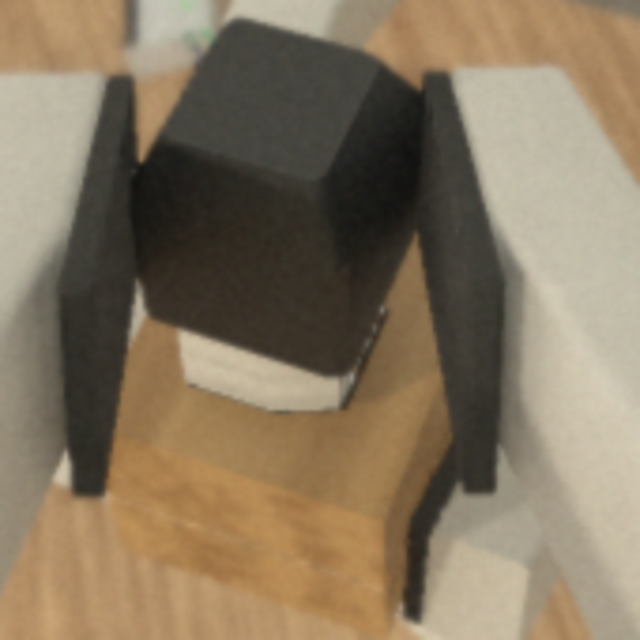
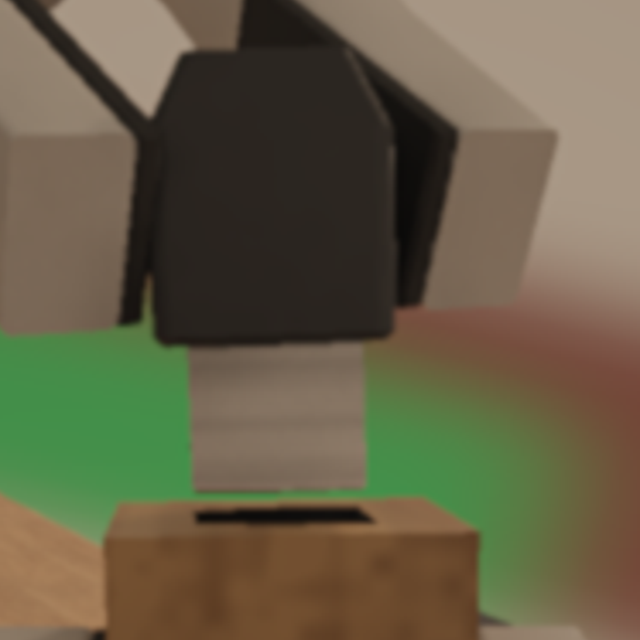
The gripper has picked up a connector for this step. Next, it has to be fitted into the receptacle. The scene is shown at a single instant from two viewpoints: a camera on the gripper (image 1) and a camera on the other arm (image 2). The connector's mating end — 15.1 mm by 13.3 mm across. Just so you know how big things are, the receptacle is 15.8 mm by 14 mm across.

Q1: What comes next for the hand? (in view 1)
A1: Move the connector 1.5 mm away from the camera. Then slide it straight in.
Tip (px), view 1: (290, 337)
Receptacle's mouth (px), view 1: (295, 337)
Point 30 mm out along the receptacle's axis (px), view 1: (273, 118)
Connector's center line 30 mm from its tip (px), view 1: (275, 117)
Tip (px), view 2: (275, 485)
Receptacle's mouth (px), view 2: (281, 515)
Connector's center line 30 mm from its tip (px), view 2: (262, 98)
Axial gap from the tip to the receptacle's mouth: 2.3 mm
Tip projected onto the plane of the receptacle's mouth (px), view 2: (276, 513)
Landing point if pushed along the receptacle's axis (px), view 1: (292, 351)
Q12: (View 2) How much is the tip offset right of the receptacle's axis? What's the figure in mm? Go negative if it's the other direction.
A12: -0.4
